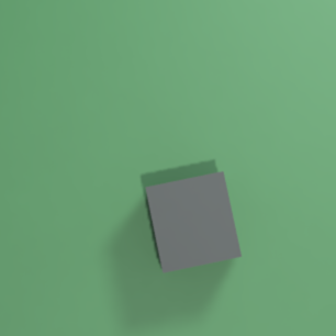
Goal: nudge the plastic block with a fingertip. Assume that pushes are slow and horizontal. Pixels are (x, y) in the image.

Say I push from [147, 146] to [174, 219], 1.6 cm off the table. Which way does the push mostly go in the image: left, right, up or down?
down

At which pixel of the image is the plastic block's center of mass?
[192, 223]

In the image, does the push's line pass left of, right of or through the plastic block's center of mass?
Left of it

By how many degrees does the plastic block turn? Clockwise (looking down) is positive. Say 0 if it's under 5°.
-44
